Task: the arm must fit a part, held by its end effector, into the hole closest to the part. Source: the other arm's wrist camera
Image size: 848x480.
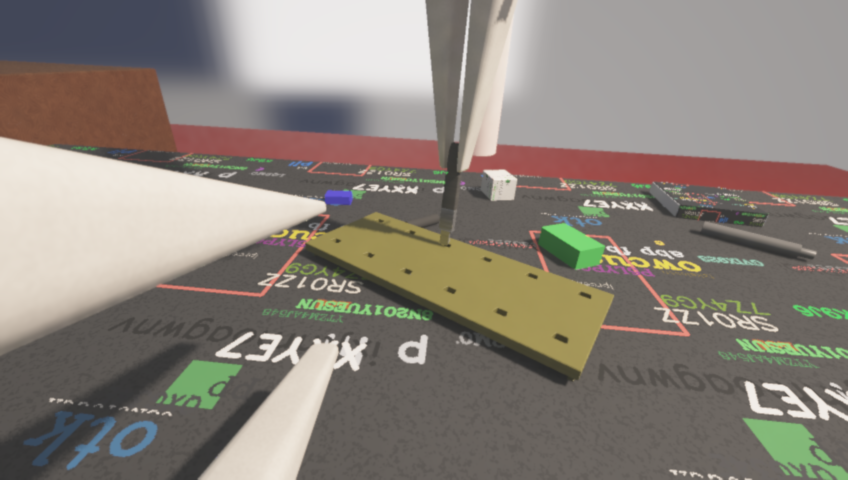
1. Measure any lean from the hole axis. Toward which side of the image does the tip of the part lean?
Left
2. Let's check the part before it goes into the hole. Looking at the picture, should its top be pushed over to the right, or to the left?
Left
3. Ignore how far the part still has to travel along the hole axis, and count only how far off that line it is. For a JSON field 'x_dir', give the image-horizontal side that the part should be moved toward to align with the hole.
right
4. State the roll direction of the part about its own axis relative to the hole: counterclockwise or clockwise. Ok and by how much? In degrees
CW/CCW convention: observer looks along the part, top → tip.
Hard to tell from this view: probably between 20° clockwise and 29° counterclockwise. A closer look or another angle would help.
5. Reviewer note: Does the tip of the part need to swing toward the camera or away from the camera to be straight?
The tip needs to swing 6° away from the camera.
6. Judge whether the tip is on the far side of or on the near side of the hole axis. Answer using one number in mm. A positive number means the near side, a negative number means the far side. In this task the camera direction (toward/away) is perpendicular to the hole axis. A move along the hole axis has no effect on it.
+2.1
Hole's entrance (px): (446, 244)
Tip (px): (444, 244)
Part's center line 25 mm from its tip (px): (448, 212)
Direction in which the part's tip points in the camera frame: [-0.10, 0.92, 0.37]
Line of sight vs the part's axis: 68°
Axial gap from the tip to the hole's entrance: 1.4 mm
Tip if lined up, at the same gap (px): (446, 242)
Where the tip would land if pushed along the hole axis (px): (444, 245)
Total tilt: 6°
